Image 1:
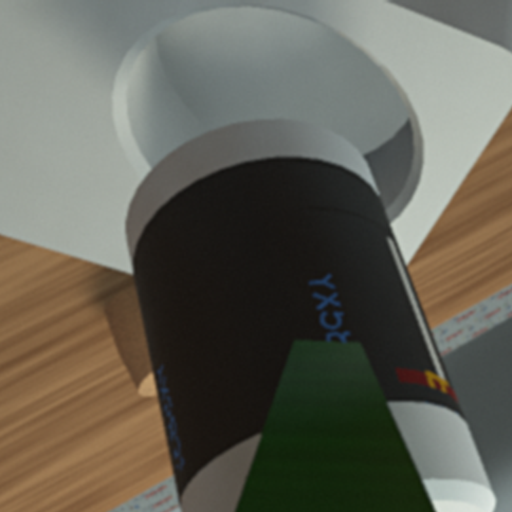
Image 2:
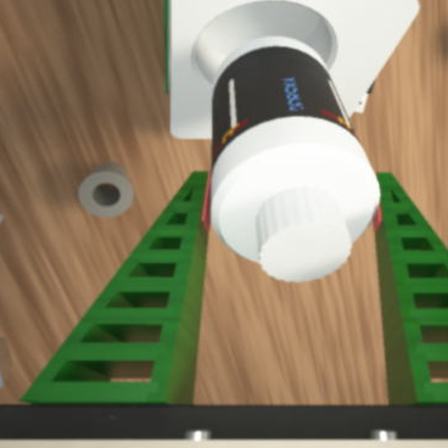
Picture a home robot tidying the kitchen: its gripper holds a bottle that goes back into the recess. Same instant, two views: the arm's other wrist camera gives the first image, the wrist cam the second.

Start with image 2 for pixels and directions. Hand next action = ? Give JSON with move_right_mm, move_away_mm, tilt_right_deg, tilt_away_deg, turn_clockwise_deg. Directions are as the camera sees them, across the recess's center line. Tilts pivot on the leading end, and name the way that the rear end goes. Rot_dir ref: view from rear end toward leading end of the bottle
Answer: {"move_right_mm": -0.1, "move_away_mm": -0.4, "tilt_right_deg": -1, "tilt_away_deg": 23, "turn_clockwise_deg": 0}
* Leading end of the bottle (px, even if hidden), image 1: (250, 214)
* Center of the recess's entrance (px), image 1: (268, 150)
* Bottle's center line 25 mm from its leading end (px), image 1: (283, 328)
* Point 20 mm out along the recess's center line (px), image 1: (247, 234)
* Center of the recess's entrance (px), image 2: (266, 59)
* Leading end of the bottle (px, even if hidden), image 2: (272, 91)
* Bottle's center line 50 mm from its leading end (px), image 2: (289, 176)
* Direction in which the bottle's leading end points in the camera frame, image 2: [-0.15, -0.64, 0.75]
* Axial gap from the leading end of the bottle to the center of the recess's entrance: 15.3 mm
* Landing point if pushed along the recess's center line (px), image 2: (266, 60)
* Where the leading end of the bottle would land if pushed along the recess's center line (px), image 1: (266, 150)
